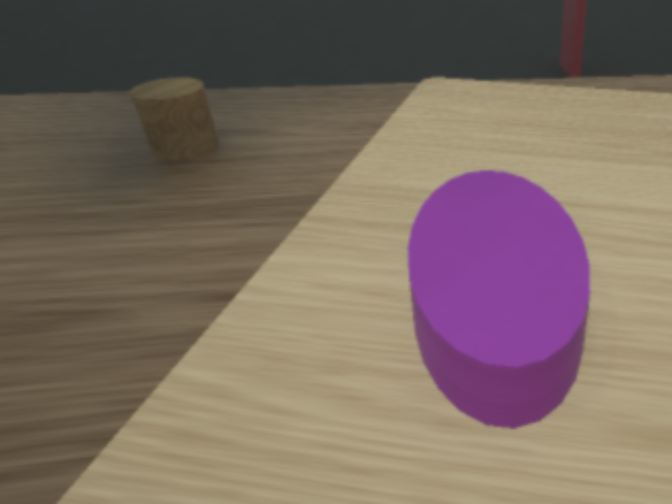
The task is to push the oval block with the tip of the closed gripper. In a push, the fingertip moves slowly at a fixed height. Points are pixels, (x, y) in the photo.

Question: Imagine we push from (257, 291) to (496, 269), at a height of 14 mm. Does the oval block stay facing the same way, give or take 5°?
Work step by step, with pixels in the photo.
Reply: In the photo, it goes mostly right.
The center of mass is at (496, 273).
The push's line passes through the center of mass.
Pushing right, through the center of mass, slides it with almost no turn.
Answer: Yes
